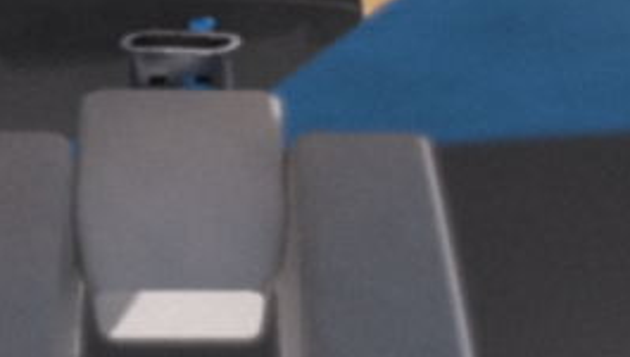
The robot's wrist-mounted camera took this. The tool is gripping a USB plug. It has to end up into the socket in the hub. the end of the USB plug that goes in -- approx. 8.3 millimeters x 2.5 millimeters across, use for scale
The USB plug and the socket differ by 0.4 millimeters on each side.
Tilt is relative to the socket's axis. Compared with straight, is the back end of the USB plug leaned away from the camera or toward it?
Toward the camera
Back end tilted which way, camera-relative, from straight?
Toward the camera.
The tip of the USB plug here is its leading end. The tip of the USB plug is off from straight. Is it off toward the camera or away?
away
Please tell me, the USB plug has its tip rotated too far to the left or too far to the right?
Too far to the right.
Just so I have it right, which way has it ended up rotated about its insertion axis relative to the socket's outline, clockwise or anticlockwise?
Anticlockwise
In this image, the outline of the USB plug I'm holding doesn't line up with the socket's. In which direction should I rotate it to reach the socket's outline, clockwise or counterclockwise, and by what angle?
Clockwise, 19°.
